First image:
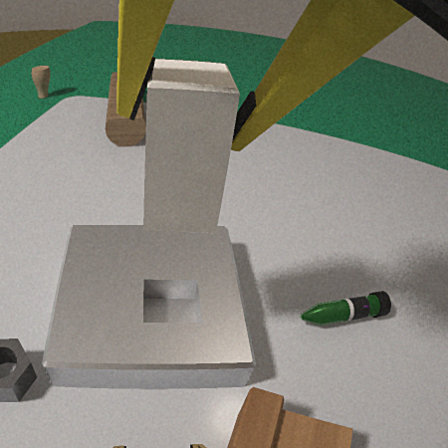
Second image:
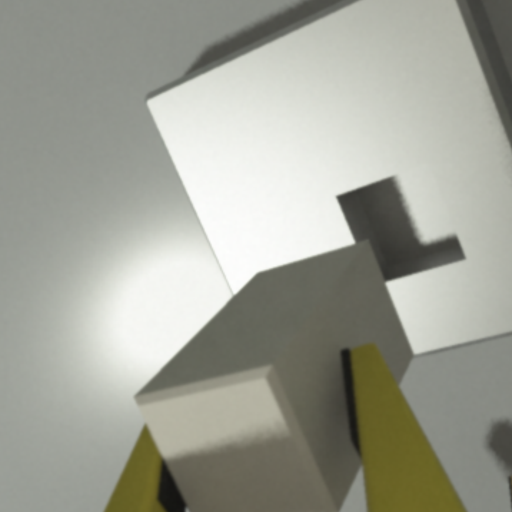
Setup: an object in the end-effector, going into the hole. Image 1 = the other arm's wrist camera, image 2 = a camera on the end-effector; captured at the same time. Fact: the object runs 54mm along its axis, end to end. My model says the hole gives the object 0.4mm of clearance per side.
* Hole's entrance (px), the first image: [171, 300]
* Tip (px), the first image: [178, 211]
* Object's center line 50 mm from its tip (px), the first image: [190, 83]
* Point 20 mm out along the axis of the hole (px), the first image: [174, 269]
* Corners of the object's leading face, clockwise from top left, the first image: [148, 192], [206, 194], [211, 233], [146, 230]
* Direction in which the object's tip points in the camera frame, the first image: [-0.04, 0.70, 0.72]
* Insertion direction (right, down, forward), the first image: [-0.02, 0.72, 0.70]
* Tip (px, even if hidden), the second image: [335, 309]
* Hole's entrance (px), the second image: [399, 226]
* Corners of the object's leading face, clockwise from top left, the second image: [266, 273], [366, 244], [407, 347], [307, 369]
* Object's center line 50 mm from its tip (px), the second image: [240, 444]
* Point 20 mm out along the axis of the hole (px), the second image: [377, 253]
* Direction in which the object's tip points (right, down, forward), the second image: [0.36, -0.37, 0.85]
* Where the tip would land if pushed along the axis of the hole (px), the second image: [400, 230]
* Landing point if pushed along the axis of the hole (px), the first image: [171, 301]

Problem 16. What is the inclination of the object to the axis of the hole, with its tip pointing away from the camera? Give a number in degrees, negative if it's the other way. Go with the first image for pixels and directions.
1.5

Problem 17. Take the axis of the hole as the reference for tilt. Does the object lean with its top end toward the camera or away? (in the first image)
toward

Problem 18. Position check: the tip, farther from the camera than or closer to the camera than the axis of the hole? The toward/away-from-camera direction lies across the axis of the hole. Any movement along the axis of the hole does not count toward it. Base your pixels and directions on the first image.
Closer

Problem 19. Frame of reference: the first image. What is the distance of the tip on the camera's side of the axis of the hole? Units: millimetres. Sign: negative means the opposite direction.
0.9

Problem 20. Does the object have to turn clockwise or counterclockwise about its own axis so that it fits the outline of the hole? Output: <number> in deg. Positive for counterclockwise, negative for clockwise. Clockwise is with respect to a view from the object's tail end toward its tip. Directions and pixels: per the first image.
1.6

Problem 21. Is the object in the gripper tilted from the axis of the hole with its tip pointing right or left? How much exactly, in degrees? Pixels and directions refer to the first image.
Left, 1.1°

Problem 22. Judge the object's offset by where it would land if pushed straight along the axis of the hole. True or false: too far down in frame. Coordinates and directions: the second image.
True

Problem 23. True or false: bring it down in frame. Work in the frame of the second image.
False
